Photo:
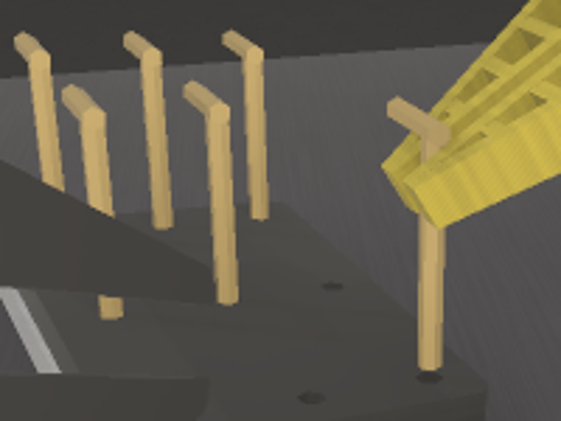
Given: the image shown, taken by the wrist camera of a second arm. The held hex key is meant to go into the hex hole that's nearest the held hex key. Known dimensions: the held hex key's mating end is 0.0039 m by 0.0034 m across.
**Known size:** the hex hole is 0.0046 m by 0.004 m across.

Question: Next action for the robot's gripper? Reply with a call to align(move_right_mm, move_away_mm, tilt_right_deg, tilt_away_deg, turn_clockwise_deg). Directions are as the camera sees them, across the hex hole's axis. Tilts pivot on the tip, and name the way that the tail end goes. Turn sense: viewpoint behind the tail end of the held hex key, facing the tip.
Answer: align(0.0, 0.0, 0, 0, 0)

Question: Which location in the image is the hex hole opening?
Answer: (429, 377)

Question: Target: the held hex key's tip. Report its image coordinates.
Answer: (429, 366)

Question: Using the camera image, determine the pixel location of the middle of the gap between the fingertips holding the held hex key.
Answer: (409, 197)

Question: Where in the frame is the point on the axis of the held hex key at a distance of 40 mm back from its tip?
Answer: (434, 122)

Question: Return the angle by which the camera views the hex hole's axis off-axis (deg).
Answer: 65°

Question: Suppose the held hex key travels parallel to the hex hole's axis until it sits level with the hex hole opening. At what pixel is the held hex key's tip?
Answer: (429, 377)
